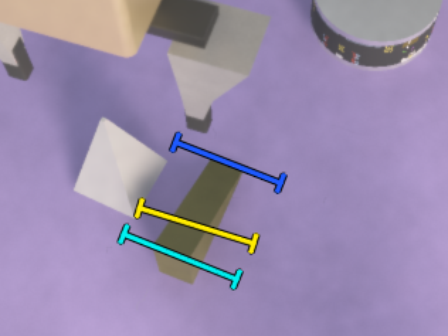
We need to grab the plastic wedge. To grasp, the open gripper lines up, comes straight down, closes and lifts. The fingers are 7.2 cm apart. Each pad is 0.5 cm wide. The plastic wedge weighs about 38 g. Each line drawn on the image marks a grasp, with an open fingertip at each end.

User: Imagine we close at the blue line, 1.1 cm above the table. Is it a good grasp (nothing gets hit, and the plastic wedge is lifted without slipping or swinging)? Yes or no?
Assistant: No
